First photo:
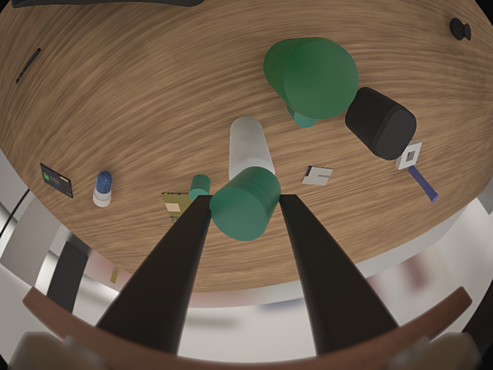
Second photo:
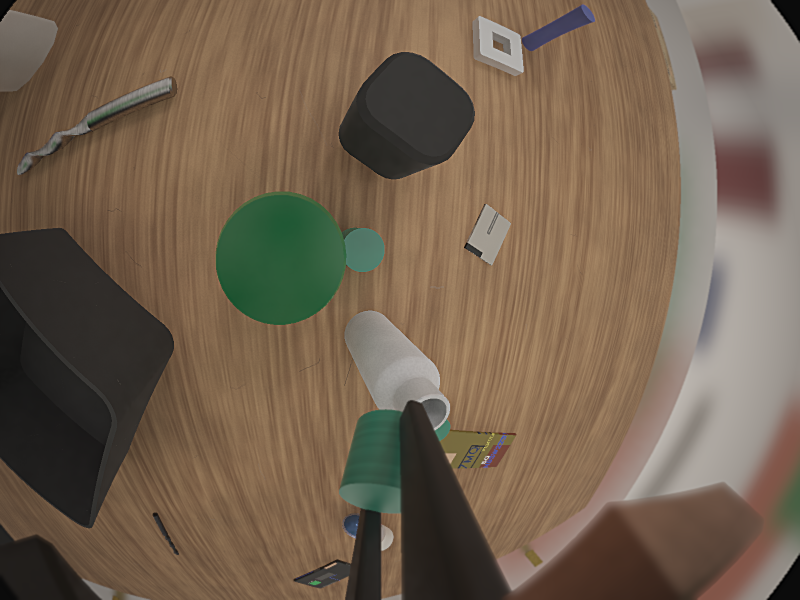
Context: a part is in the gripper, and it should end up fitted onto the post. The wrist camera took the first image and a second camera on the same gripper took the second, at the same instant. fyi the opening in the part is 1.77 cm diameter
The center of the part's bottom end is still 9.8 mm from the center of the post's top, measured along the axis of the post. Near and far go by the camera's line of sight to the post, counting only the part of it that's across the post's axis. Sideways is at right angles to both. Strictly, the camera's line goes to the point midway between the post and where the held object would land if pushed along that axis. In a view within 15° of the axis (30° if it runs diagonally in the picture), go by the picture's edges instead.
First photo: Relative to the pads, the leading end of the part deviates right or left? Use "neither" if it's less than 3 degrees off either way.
Right

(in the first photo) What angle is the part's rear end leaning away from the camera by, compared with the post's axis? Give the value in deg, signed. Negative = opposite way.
-22

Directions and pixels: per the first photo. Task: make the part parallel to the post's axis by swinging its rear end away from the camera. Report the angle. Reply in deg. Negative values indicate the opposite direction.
22

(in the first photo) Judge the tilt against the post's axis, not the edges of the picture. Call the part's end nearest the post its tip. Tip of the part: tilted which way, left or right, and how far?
21° to the right

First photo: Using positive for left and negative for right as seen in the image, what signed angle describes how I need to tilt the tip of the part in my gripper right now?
21°

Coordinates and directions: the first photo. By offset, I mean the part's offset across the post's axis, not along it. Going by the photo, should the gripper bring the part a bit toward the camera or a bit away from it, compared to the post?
A bit away from the camera, 17.2 mm.

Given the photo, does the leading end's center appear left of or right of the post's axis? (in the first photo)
Right

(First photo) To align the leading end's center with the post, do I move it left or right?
Left
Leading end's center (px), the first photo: (257, 189)
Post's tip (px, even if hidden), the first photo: (255, 199)
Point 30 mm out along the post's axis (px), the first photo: (260, 251)
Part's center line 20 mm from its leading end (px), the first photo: (239, 213)
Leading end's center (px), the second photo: (391, 430)
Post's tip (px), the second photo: (428, 415)
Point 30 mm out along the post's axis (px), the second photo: (474, 474)
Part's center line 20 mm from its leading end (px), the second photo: (381, 492)
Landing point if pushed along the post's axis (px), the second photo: (381, 411)
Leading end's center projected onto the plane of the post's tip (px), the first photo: (255, 174)

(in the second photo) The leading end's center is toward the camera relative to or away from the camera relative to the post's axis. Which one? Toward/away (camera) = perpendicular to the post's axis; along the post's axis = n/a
Toward

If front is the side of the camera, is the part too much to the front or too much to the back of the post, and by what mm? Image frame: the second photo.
Too much to the front, 12.3 mm.
